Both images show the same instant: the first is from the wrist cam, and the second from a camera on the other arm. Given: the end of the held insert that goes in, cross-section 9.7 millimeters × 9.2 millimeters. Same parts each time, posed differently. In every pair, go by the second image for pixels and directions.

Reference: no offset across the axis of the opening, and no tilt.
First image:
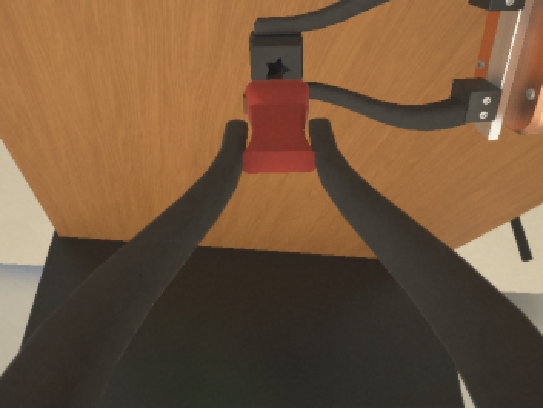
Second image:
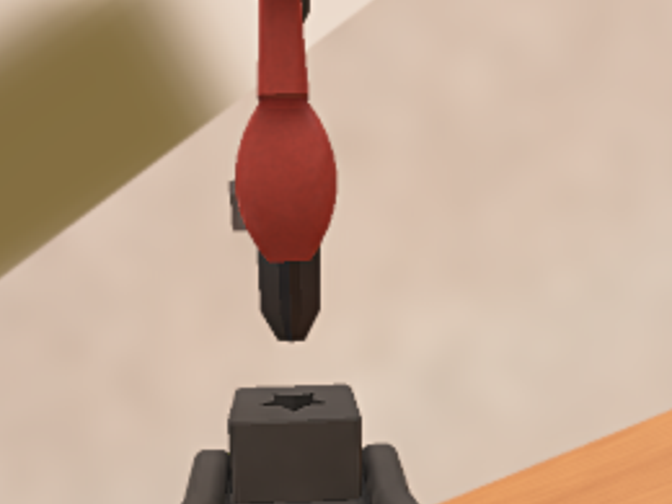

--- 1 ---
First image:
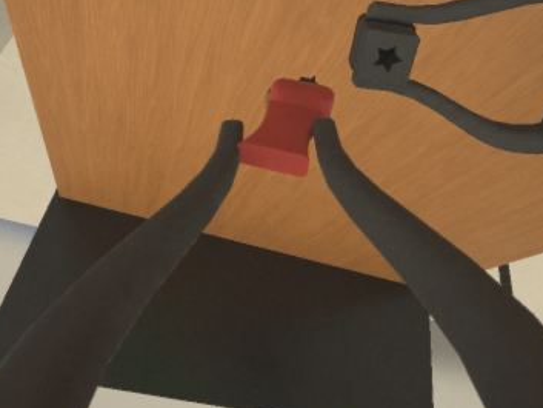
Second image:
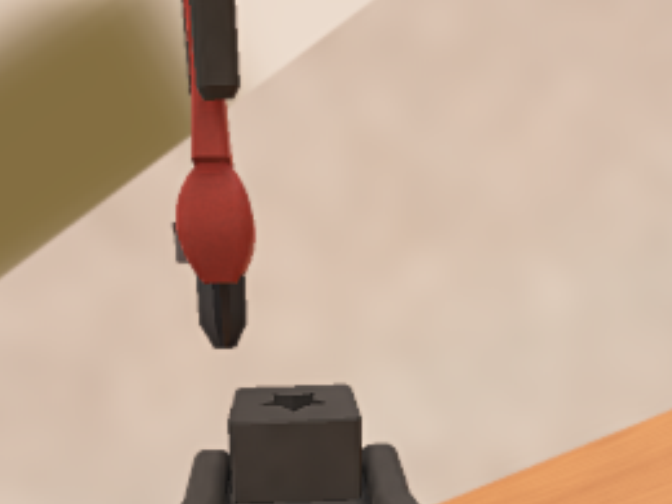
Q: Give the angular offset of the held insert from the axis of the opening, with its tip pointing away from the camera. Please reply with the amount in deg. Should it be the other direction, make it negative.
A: -10

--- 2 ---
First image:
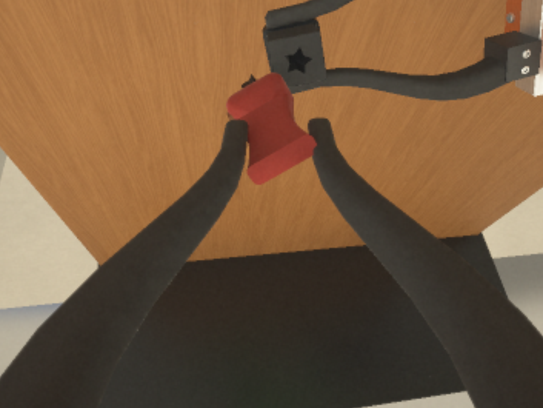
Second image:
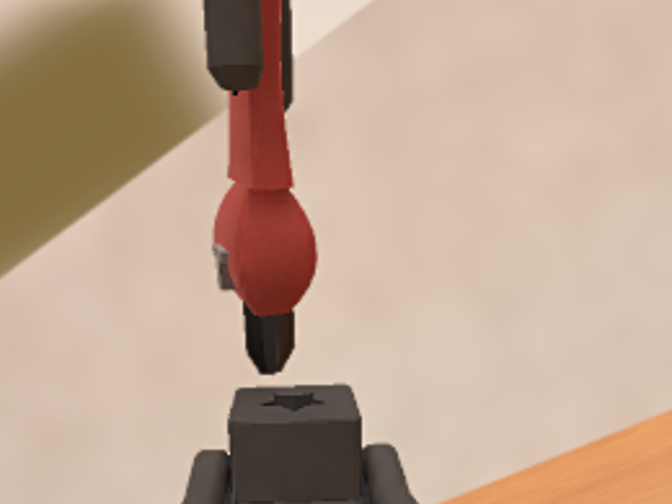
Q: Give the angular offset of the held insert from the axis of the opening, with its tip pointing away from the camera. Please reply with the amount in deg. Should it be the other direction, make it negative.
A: 8
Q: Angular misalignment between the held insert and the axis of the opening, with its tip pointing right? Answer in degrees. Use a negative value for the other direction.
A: 0

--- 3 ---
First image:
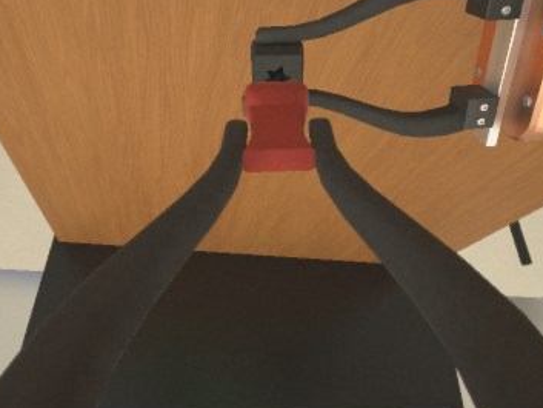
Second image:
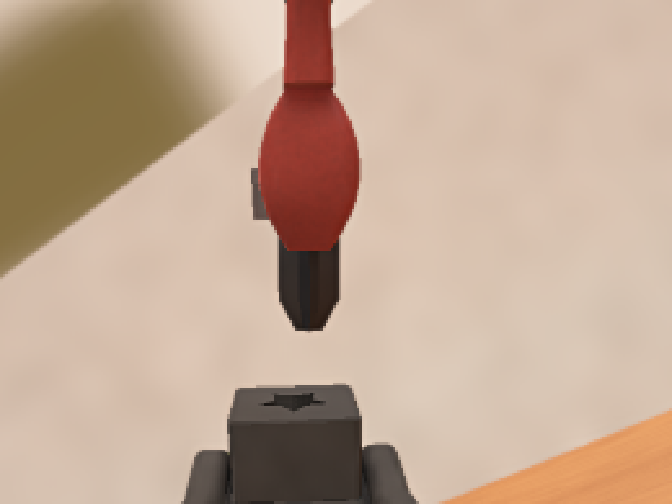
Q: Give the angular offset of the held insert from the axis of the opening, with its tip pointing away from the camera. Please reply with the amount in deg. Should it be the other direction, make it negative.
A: 0
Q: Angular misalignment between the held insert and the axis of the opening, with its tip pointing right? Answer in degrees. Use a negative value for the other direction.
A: -1

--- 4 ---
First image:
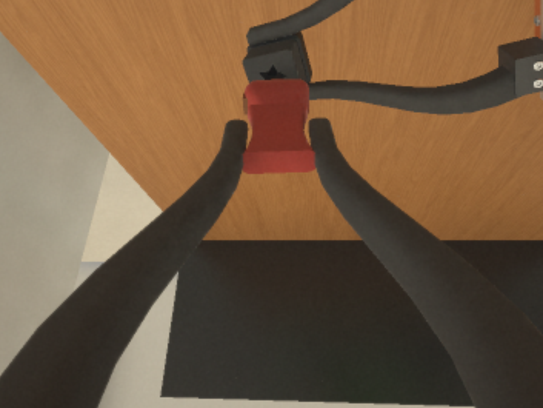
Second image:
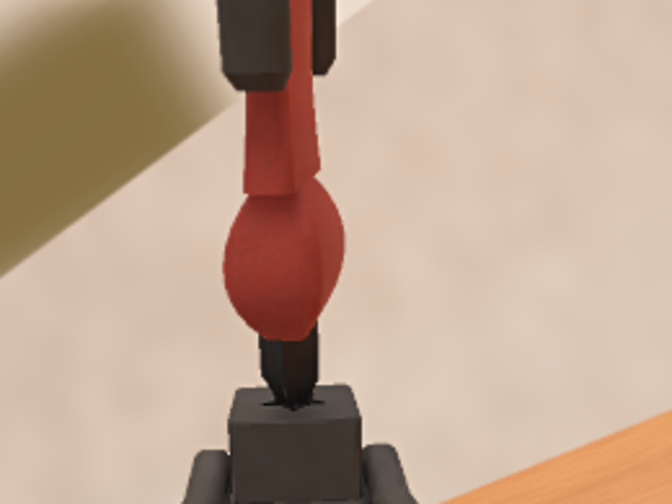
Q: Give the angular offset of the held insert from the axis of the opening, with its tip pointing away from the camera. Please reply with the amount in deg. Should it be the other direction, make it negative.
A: 11
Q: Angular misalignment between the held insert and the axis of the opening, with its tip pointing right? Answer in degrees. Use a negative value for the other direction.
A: 0

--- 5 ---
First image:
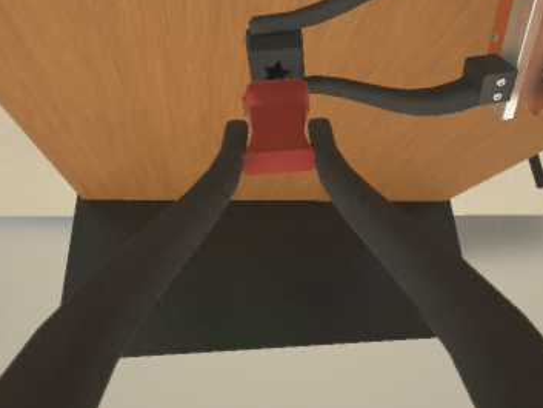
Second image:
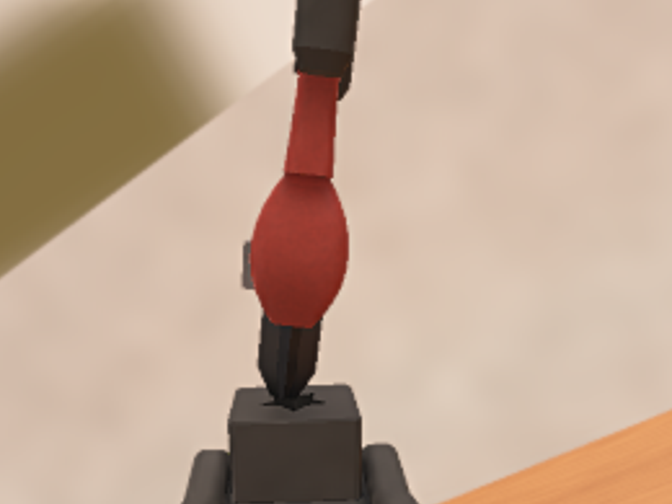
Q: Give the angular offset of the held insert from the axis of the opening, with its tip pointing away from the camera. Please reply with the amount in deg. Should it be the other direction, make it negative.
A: 0
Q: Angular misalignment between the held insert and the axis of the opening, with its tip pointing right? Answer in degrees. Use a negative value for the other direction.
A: -8
